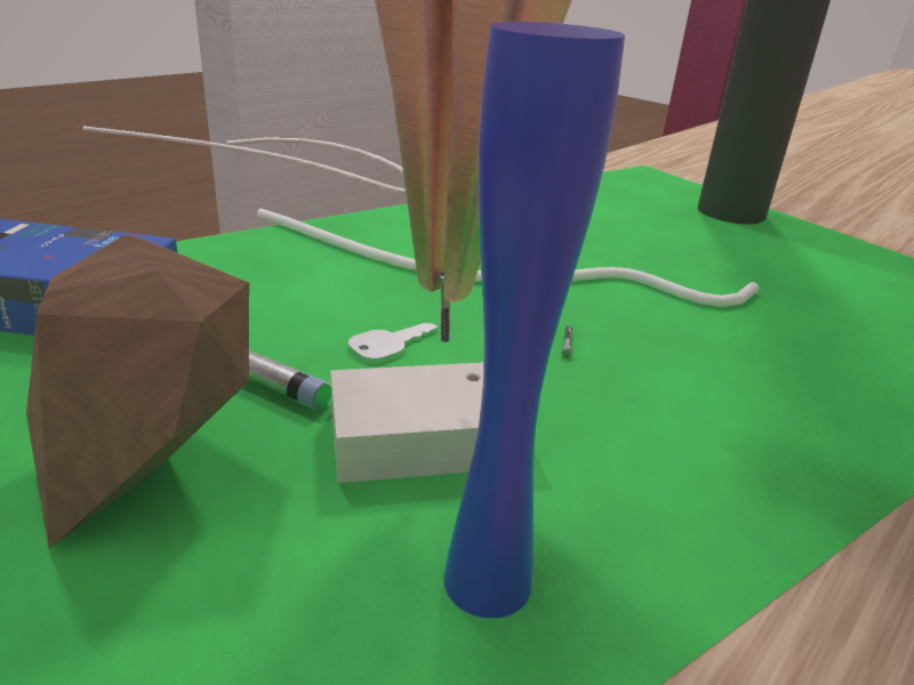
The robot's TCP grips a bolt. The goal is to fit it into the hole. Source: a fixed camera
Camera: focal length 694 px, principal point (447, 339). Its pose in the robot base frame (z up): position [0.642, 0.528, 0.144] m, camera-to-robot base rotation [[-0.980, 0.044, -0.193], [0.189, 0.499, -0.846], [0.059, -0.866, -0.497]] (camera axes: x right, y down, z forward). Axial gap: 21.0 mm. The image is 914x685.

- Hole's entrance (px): (473, 377)
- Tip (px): (445, 340)
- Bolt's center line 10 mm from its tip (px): (445, 310)
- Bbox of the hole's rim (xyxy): [467, 373, 479, 380]
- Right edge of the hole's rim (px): (479, 377)
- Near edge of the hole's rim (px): (473, 380)
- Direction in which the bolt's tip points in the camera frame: [-0.01, 0.89, 0.46]
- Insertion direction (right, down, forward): [-0.06, 0.87, 0.50]
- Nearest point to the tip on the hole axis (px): (478, 322)
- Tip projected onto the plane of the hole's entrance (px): (441, 396)
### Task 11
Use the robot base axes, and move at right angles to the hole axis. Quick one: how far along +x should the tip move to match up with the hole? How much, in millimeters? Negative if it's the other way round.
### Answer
-12.9
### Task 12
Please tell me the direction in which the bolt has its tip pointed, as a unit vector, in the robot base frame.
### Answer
[-0.04, 0.05, -1.00]
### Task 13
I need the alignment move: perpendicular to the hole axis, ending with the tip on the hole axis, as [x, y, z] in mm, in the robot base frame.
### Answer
[-12.9, -10.4, 0.0]
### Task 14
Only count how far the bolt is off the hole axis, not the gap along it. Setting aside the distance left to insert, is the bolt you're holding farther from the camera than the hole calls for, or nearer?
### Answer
Nearer
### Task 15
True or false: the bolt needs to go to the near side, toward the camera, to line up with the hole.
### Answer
False
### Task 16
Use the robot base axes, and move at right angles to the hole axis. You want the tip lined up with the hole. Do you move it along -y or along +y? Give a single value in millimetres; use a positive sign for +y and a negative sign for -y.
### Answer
-10.4
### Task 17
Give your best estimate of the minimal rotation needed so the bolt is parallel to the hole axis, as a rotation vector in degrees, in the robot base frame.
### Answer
[-3, -2, 0]
